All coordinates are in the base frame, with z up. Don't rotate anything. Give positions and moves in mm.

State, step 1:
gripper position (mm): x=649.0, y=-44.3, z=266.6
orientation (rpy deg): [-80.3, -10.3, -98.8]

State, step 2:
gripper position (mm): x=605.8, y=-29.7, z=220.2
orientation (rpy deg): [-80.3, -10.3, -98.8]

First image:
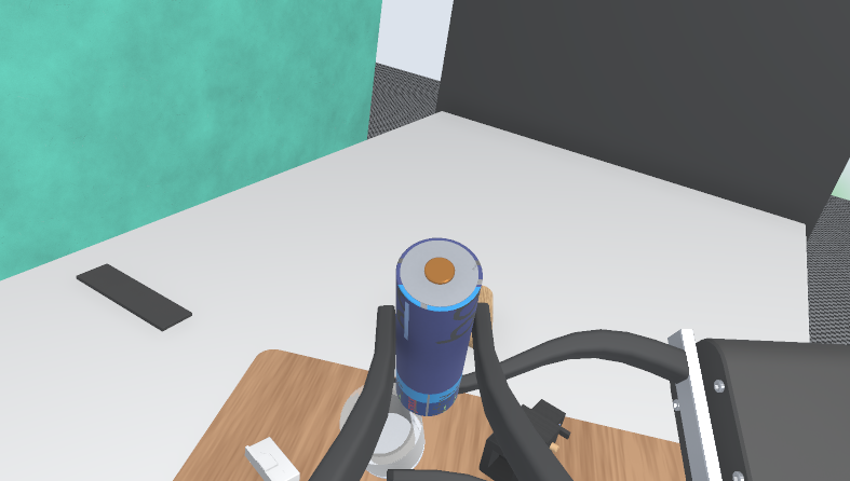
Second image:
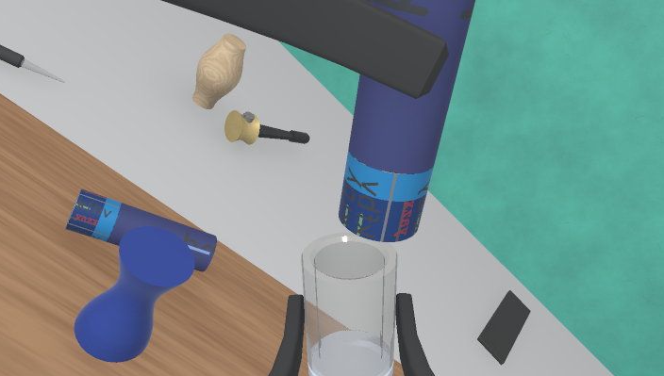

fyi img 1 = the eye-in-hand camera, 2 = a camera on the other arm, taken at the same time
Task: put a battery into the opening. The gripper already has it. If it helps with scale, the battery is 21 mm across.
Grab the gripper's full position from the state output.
x=605.8, y=-29.7, z=220.2

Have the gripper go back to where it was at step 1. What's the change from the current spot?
x=43.2, y=-14.6, z=46.4
